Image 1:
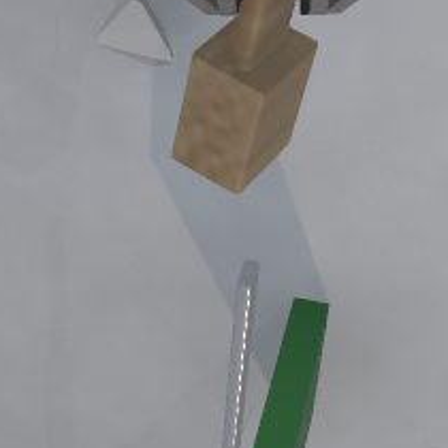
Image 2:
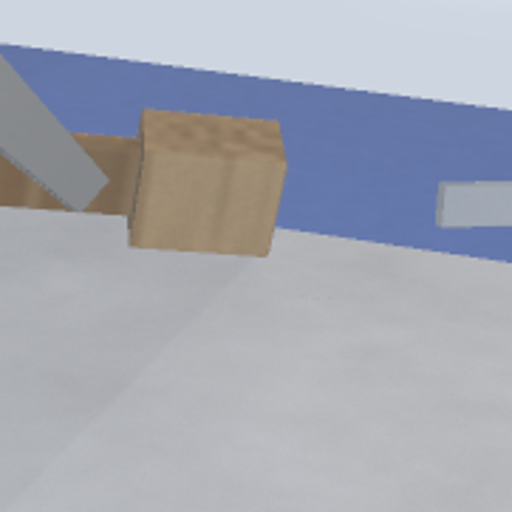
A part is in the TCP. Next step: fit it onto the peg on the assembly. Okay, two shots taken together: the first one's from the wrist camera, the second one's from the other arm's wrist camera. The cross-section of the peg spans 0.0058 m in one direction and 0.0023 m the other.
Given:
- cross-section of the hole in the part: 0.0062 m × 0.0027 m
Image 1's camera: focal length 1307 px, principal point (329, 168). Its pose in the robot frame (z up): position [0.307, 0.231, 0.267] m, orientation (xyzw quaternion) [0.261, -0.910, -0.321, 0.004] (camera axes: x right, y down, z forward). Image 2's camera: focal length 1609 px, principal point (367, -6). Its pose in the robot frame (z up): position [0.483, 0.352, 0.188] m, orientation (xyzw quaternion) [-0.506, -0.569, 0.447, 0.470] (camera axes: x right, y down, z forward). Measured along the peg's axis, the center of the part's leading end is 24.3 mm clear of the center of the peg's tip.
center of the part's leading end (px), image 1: (231, 150)
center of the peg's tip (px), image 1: (248, 272)
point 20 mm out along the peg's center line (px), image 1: (259, 164)
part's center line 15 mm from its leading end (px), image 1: (253, 62)
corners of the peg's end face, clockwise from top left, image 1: (244, 258), (260, 261), (252, 287), (236, 284)
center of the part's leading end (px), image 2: (273, 188)
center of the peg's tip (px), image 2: (440, 205)
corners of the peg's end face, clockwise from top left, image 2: (438, 181), (445, 186), (441, 228), (435, 223)
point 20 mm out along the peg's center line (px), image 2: (296, 208)
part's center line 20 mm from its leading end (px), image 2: (113, 175)
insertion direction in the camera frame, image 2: [0.94, 0.02, 0.35]
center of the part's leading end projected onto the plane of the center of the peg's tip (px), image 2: (452, 185)
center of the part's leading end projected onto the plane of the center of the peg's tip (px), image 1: (220, 285)
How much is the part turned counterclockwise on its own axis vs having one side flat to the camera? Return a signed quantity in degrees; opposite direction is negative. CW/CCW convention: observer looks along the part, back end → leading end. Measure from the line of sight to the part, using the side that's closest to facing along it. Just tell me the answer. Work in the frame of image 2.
-34.0
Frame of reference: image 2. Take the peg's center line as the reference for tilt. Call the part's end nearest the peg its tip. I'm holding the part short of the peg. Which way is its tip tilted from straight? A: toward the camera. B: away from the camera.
A
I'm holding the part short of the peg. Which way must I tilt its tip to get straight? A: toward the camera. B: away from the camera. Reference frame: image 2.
B
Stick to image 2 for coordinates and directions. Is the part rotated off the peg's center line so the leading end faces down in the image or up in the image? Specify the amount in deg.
5.8° down
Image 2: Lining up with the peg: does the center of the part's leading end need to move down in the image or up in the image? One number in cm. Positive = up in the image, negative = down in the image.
-0.26
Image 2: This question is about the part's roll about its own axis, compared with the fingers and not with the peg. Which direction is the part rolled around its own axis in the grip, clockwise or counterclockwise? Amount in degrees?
30.7° clockwise
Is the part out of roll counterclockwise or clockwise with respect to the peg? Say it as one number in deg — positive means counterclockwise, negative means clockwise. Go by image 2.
-18.3
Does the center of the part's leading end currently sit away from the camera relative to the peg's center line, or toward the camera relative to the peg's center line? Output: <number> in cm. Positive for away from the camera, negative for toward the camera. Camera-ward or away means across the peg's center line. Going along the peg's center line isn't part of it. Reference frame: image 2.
-0.43
